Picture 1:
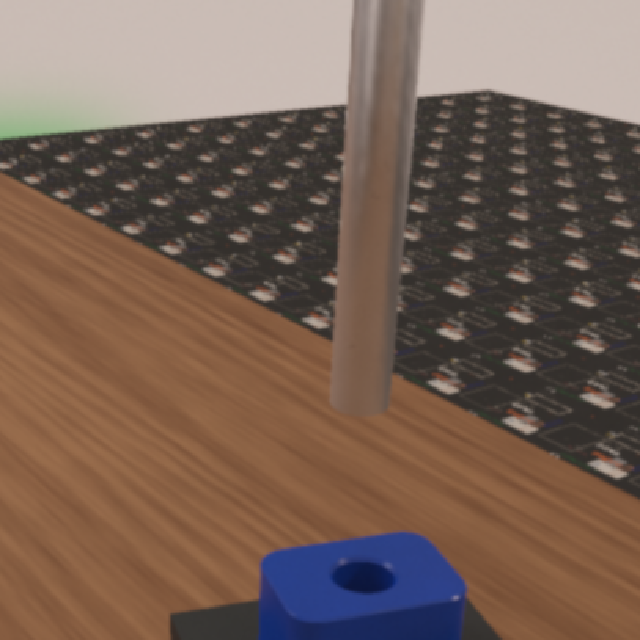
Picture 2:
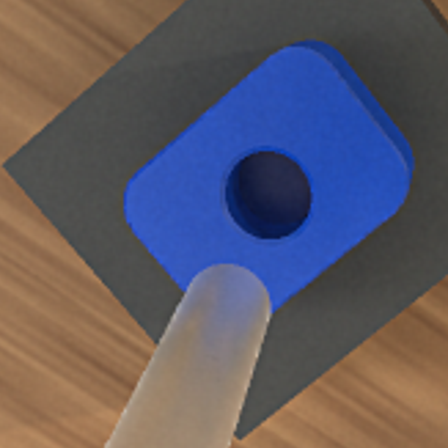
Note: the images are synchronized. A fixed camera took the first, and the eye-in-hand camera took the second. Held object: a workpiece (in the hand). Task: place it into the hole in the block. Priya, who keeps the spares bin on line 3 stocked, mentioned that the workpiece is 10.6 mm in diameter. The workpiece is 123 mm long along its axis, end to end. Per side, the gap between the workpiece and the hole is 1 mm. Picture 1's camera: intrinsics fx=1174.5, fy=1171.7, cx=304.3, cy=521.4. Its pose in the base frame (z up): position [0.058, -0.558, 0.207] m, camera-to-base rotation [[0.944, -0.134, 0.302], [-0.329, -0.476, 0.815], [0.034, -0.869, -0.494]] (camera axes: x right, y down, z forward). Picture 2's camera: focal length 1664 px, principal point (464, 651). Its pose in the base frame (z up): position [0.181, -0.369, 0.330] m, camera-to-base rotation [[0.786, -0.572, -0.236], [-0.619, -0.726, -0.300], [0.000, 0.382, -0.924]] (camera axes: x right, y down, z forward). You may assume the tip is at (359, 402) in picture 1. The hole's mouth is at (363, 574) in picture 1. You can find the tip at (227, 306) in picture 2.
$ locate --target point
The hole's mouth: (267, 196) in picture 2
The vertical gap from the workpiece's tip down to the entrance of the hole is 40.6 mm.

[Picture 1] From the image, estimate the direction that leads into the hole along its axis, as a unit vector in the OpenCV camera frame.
[-0.03, 0.87, 0.49]

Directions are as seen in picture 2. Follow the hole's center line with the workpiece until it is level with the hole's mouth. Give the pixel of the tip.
(264, 253)

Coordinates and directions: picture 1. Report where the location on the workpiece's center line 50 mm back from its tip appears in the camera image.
(380, 113)

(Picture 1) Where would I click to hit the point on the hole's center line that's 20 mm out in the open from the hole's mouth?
(369, 486)

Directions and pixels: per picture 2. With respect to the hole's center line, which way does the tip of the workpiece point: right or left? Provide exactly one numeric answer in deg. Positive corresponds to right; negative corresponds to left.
-1.5

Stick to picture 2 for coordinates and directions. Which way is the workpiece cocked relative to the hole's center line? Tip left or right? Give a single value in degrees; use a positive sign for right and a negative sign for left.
-1.5

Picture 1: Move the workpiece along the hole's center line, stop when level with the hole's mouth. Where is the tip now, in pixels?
(347, 594)

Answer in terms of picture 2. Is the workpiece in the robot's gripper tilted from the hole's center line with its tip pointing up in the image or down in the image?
up

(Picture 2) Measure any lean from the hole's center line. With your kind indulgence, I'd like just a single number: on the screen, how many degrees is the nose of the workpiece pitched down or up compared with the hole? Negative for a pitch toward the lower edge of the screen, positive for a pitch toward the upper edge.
+3.4°

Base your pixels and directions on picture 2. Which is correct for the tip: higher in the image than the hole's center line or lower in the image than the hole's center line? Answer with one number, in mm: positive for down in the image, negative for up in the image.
8

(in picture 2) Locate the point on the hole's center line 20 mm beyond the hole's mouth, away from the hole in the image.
(251, 215)

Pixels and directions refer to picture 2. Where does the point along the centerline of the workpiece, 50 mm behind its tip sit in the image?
(174, 435)
